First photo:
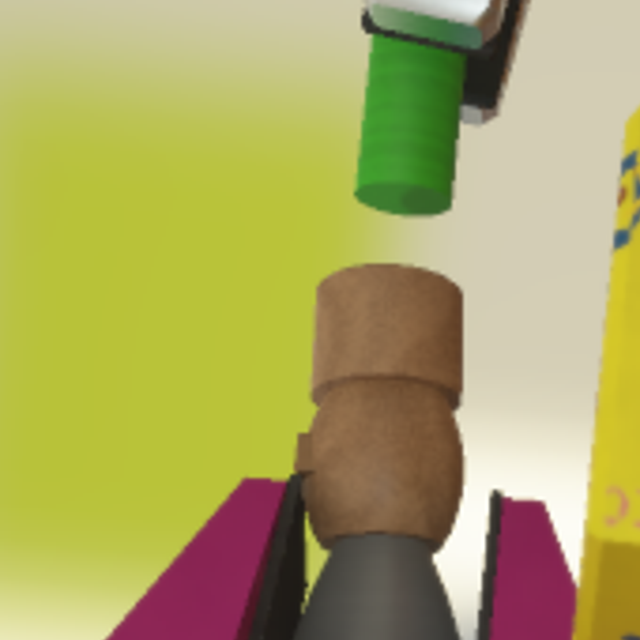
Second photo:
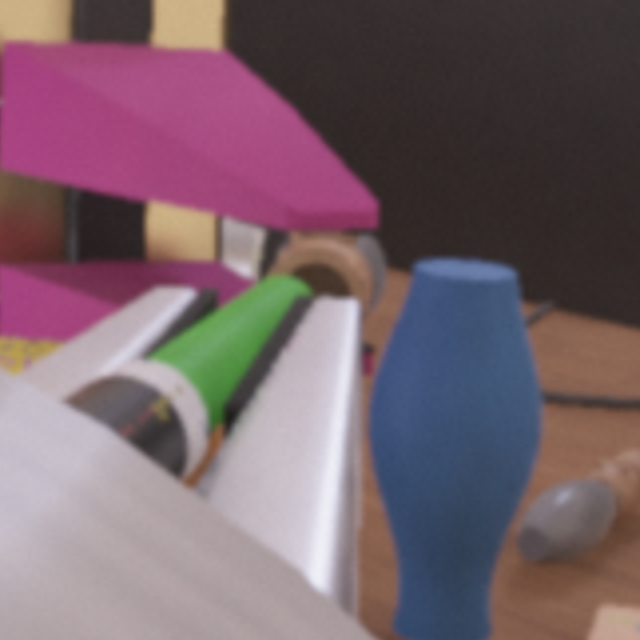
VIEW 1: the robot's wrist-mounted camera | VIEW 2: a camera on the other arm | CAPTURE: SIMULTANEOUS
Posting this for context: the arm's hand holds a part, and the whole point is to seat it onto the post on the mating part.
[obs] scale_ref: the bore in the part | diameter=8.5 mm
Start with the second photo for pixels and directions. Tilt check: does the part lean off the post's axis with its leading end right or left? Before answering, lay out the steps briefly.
Leading end at (315, 298)
50 mm back along its center line: (333, 268)
If it were straight, that would be at (376, 246)
The difference has a component of 42.6 px left
At about 6.62 px/mm, that's 42.6 / 6.62 = 6.4 mm
Its rear end leans asin(6.4 / 50) = 7° that way, so its leading end points right
Final answer: Right
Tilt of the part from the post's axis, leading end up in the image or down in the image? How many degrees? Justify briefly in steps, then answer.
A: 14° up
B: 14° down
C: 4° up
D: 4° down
Leading end at (315, 298)
50 mm back along its center line: (333, 268)
If it were straight, that would be at (376, 246)
The difference has a component of 22.3 px down in the image
At about 6.71 px/mm, that's 22.3 / 6.71 = 3.3 mm
Its rear end leans asin(3.3 / 50) = 4° that way, so its leading end points up in the image
Final answer: C
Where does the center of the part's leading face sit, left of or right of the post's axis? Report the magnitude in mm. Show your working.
Leading end at (315, 298), post at (282, 312)
Gap along the axis ≈ 7.5 mm
Pushed straight on, it lands at (303, 309)
Its miss has a component of 21.5 px right
Scale that way ≈ 8.76 px/mm
Offset = 21.5 / 8.76 = 2.5 mm
Final answer: Right, 2.5 mm
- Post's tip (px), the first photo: (403, 199)
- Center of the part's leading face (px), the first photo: (390, 292)
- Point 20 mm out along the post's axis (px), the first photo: (379, 432)
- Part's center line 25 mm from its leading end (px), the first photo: (380, 583)
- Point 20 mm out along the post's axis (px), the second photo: (314, 286)
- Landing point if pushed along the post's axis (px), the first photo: (399, 209)
